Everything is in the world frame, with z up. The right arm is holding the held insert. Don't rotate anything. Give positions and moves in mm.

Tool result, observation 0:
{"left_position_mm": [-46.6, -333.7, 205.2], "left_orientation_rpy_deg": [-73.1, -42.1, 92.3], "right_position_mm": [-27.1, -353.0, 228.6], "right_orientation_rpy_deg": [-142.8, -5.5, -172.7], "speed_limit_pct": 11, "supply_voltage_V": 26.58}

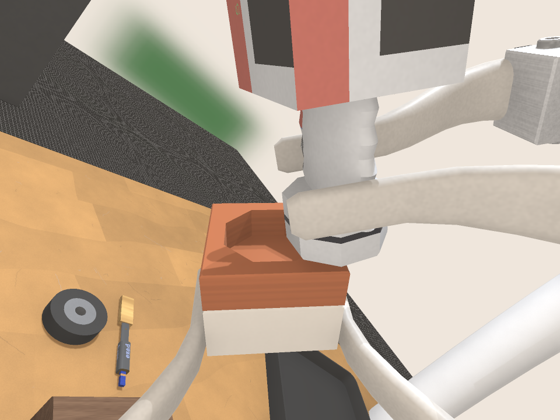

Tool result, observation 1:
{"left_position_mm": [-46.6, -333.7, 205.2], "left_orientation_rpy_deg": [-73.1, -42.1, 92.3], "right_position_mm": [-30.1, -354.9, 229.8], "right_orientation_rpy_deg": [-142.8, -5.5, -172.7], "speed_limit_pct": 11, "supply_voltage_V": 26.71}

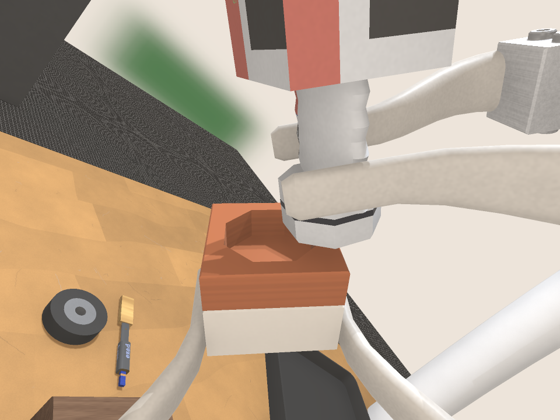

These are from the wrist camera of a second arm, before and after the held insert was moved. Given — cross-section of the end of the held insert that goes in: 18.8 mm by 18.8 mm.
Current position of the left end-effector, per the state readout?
[-46.6, -333.7, 205.2]
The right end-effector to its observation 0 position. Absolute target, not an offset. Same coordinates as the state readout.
[-27.1, -353.0, 228.6]
